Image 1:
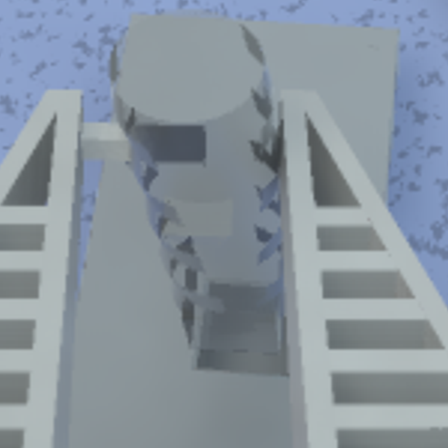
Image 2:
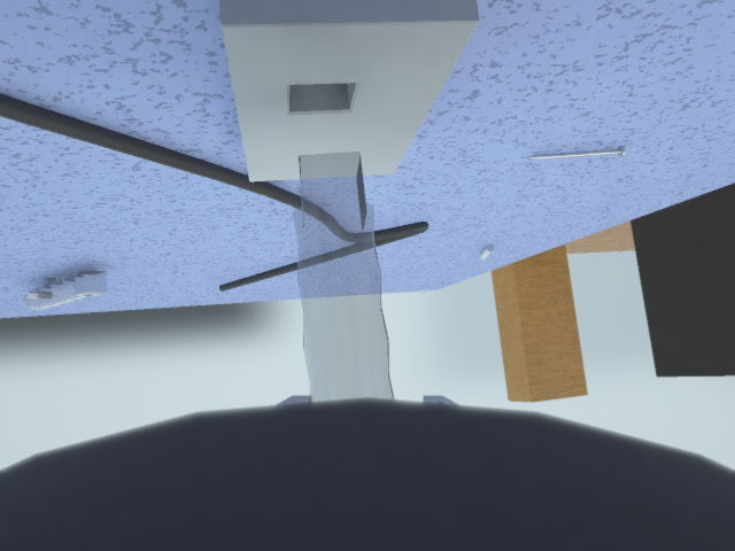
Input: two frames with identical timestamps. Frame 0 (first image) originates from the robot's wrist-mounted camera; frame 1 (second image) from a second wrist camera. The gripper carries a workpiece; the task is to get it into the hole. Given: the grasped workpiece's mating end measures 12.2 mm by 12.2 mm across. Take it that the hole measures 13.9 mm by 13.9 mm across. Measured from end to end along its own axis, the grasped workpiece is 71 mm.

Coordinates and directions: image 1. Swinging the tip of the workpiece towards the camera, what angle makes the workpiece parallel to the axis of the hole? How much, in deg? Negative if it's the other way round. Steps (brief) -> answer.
If it were straight, the workpiece would be seen about 25° from end-on
It's seen about 20° from end-on
Its rear end leans 25 - 20 = 5° closer to the camera, so its tip points farther from the camera
Answer: 5
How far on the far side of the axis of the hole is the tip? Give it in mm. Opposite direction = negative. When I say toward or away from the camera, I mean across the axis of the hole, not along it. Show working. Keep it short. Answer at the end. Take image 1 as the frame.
Image 1: tip at (239, 310), hole at (248, 326)
Image 2: tip at (328, 165), hole at (321, 99)
Let g be the gap along the axis, d the offset away from image 1's camera, and s the offset to the right in image 1
s ≈ -0.9 mm
In image 1 it looks 2.4 mm out along the axis: 0.41 g + 0.91 d = 2.4
In image 2 it looks 13.1 mm out along the axis: 0.91 g + 0.41 d + 0.07 s = 13.1
Solving: g = 16.7 mm, d = -4.9 mm
Answer: -4.9
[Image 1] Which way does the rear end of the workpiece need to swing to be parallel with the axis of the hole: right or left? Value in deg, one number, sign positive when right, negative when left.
1
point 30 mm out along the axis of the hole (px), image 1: (234, 233)
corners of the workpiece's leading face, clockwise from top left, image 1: (200, 269), (283, 272), (278, 353), (193, 349)
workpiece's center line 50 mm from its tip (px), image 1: (206, 156)
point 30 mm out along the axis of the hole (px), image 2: (334, 233)
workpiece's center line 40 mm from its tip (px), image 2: (347, 358)
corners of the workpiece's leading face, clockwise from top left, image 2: (299, 155), (358, 151), (354, 174), (301, 178)
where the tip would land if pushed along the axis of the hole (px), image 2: (321, 89)
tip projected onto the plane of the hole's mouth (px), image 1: (246, 358)
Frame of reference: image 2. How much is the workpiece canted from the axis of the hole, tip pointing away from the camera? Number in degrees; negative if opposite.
5
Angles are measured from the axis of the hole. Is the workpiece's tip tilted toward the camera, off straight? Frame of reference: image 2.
No.
